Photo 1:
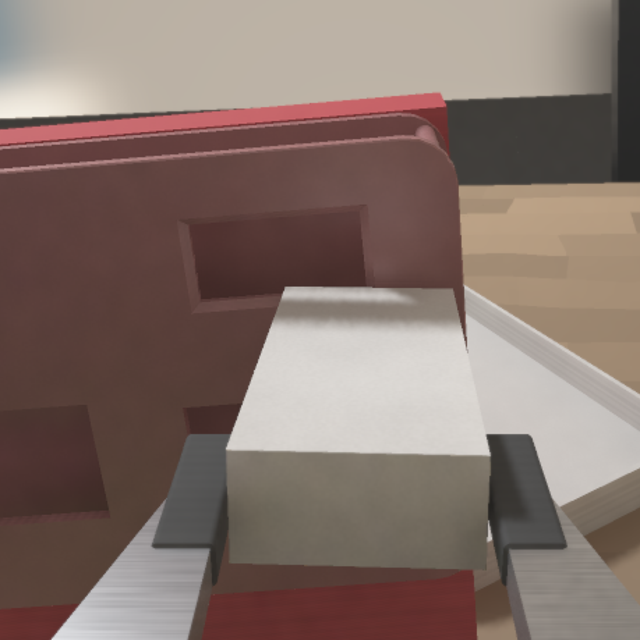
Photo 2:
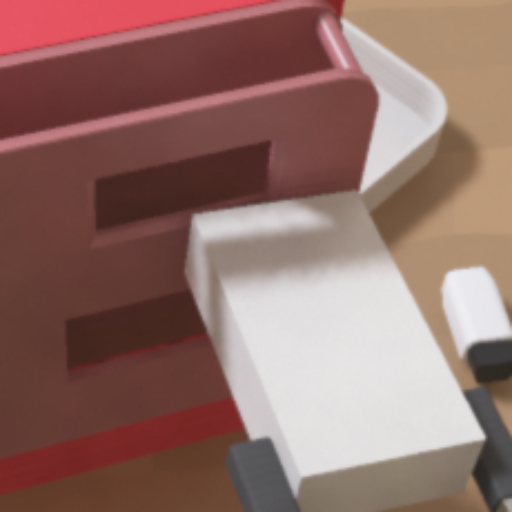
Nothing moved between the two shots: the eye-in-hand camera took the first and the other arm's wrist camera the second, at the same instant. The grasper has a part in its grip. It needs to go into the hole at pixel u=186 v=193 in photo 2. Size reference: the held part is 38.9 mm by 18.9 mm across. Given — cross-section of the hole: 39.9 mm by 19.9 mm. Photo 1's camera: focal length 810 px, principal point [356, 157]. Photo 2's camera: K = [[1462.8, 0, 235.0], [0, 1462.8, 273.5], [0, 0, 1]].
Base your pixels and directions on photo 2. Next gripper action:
Tilt the part's rear end 6° away from the viewer, pivoting on its leading end. Turn it 5° anticlockwise, as seen from its rear end. Shift the part 13.7 mm to the left and 22.4 mm toward the viewer. Then push it straight in.
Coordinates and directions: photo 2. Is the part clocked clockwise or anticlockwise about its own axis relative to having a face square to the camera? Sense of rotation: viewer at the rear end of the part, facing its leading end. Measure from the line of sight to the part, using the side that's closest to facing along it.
Clockwise
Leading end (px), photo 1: [368, 325]
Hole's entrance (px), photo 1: [277, 259]
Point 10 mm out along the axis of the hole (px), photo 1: [273, 278]
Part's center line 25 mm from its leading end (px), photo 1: [365, 373]
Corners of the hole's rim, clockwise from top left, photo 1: [186, 227], [359, 213], [366, 292], [198, 305]
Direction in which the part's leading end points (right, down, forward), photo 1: [0.04, -0.18, 0.98]
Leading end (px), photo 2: [270, 231]
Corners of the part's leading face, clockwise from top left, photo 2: [192, 214], [356, 189], [342, 247], [184, 272]
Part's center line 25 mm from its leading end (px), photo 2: [307, 313]
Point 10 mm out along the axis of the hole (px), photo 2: [201, 229]
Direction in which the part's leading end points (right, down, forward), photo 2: [-0.31, -0.73, 0.62]
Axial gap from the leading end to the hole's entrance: 2.8 mm
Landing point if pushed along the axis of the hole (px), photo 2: [265, 221]
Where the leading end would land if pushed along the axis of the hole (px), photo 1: [368, 319]
